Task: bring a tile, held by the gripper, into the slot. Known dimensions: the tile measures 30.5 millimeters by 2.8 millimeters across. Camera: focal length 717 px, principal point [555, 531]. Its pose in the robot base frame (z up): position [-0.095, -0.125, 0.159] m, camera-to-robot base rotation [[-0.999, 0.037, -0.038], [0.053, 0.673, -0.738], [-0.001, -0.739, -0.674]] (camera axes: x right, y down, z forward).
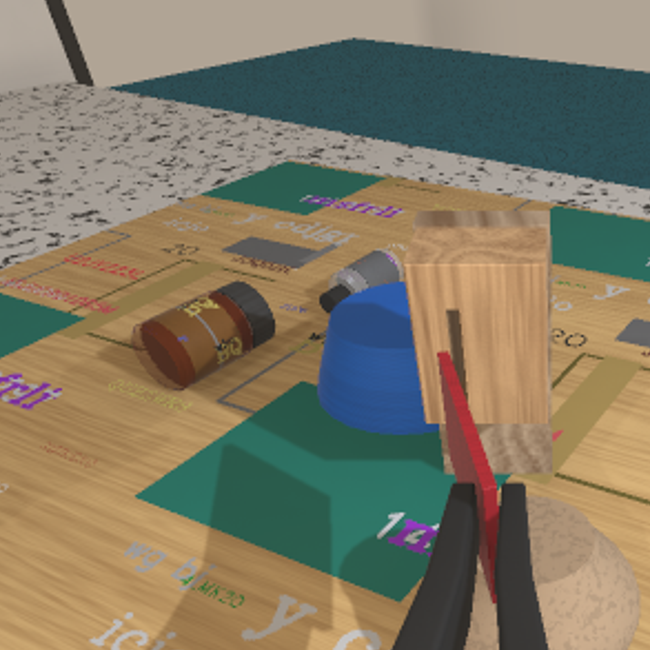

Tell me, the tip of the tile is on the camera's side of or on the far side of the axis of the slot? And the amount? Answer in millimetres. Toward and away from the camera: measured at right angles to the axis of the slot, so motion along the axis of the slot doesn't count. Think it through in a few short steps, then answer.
Tip at [448, 406], slot at [458, 362]
Gap along the axis ≈ 22.8 mm
Pushed straight in, it lands at [457, 361]
Its miss has a component of 0.9 px towards the camera
Scale that way ≈ 3.16 px/mm
Offset = 0.9 / 3.16 = 0.3 mm
=> camera's side, 0.3 mm
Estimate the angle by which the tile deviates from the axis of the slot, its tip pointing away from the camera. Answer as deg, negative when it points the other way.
6
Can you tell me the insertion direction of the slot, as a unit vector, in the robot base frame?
[-0.05, -1.00, 0.00]
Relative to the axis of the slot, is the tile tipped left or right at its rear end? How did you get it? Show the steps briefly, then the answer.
Tip at [448, 406]
50 mm back along its center line: [487, 527]
If it were straight, that would be at [422, 539]
The difference has a component of 61.7 px right
At about 4.92 px/mm, that's 61.7 / 4.92 = 12.5 mm
Its rear end leans asin(12.5 / 50) = 14° that way, so its tip points left
=> right
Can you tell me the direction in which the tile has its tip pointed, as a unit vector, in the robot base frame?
[0.22, -0.98, -0.03]
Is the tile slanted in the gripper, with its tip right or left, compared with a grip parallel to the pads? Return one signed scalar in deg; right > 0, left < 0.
-16
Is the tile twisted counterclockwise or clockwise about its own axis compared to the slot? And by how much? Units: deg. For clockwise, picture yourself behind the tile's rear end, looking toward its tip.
0°
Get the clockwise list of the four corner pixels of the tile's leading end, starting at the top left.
[436, 351], [448, 350], [459, 454], [449, 456]
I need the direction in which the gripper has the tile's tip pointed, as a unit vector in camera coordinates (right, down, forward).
[-0.27, -0.62, 0.73]
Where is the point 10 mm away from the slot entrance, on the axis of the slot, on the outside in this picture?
[454, 381]
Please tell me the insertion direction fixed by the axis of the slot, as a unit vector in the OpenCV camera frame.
[0.00, -0.67, 0.74]
